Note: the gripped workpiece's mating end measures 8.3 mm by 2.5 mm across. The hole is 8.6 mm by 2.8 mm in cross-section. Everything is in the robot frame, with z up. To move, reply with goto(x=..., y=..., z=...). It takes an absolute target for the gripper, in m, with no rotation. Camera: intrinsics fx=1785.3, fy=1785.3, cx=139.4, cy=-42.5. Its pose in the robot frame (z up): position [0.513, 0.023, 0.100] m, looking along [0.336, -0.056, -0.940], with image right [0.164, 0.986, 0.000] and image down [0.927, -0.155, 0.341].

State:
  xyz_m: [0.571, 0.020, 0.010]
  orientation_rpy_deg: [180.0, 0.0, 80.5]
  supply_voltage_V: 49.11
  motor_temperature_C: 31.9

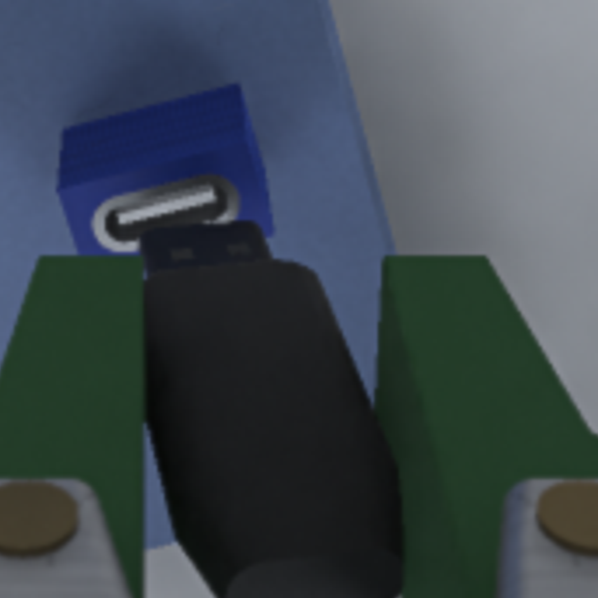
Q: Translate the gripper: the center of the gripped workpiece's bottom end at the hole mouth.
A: goto(x=0.571, y=0.018, z=0.007)

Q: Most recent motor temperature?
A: 31.9 C

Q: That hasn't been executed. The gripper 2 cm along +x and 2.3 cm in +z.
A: goto(x=0.591, y=0.020, z=0.033)
